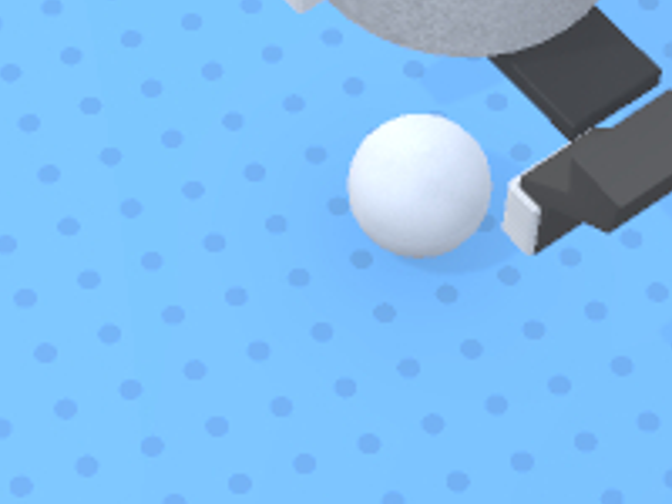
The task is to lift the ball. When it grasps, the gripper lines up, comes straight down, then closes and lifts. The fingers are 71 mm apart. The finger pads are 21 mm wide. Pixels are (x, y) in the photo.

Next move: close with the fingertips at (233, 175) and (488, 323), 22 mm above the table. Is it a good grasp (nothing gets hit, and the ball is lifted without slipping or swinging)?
No.
